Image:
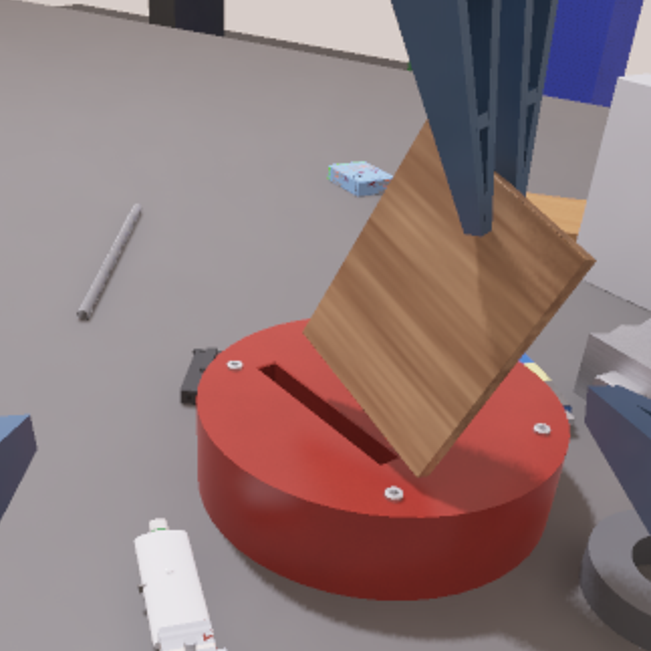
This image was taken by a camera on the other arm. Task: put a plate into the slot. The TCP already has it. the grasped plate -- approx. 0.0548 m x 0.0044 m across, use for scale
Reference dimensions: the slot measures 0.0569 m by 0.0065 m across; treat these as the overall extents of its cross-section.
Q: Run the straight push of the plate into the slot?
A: Not yet. Tilt the plate's upper end 24° left, pivoting on its leading end. Shift the plate 10.0 mm left and 10.6 mm away from the camera. Then guide it straight in.

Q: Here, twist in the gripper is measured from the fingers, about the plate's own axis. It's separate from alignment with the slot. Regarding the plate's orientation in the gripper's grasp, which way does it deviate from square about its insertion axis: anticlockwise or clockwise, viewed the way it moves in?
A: Clockwise

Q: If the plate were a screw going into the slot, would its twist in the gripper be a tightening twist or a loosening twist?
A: It would be a tightening twist of 16 degrees.

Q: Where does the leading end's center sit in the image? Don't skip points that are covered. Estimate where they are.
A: (361, 400)

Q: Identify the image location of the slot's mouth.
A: (323, 408)

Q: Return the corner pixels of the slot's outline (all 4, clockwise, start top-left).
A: (257, 367), (275, 362), (399, 456), (380, 464)

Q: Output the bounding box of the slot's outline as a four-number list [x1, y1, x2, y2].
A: [257, 362, 399, 464]

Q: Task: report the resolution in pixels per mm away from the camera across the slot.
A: 1.9

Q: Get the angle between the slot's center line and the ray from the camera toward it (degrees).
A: 58

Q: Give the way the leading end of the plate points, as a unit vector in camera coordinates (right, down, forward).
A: [-0.45, 0.71, 0.54]

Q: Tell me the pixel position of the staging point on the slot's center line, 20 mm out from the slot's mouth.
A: (329, 345)

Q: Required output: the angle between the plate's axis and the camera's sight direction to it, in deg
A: 61

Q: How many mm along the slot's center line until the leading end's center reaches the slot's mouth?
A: 10.4 mm

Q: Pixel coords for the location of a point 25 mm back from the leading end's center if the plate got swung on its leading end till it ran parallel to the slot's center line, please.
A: (371, 314)

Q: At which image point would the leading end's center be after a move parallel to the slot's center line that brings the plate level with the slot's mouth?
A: (357, 433)
